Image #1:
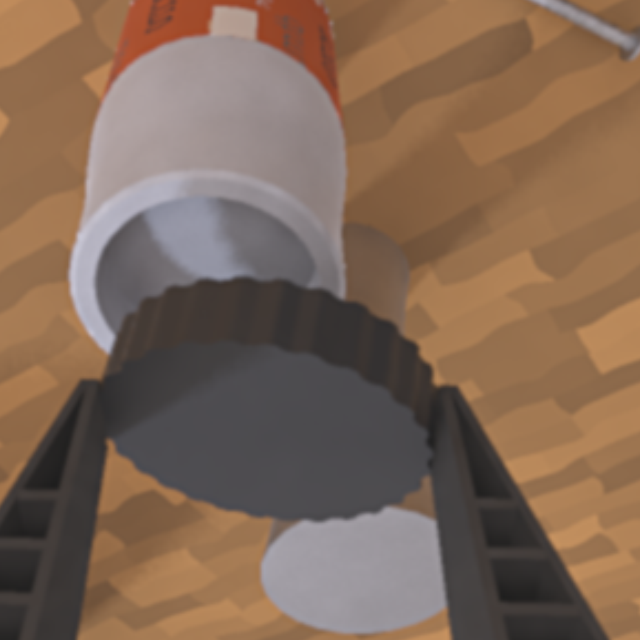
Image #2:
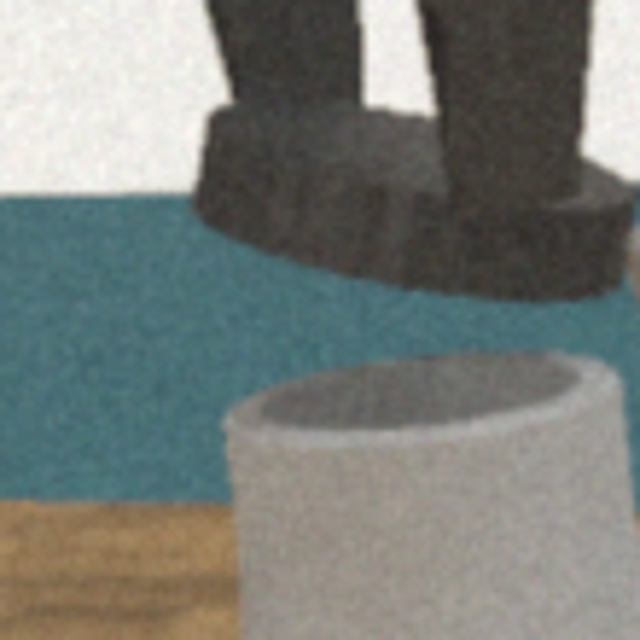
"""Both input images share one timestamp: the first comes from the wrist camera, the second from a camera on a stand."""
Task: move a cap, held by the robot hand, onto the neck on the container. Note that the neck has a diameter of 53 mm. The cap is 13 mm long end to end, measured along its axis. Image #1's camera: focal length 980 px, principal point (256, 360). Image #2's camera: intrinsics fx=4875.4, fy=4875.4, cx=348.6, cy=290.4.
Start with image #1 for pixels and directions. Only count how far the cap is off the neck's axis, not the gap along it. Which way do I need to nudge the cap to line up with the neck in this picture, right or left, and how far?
Left, 13.0 mm

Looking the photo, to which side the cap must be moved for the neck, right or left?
Left

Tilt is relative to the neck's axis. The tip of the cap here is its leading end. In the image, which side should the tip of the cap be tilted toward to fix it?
Left

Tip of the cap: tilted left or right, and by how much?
Right by 9°

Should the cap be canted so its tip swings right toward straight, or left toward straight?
Left

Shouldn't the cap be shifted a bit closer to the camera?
Yes

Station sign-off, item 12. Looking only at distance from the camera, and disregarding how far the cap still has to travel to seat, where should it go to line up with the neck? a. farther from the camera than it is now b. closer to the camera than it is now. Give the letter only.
b

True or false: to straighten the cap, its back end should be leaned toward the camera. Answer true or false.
true
